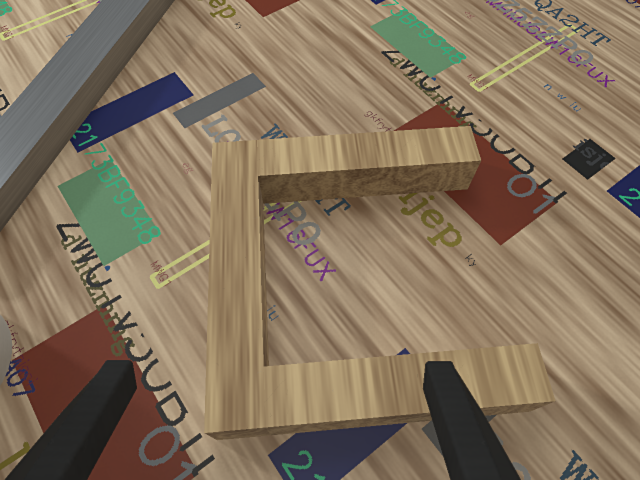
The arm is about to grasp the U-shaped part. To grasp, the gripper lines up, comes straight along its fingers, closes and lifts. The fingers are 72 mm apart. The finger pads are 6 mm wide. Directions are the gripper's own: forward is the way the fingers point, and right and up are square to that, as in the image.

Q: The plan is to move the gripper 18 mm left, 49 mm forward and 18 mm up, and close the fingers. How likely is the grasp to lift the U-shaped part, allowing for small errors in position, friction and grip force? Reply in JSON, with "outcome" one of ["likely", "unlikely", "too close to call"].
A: {"outcome": "likely"}

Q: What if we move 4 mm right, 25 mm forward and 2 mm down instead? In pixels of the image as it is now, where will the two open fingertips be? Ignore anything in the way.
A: (181, 327) and (420, 328)

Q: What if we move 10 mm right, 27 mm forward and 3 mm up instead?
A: (200, 310) and (440, 310)
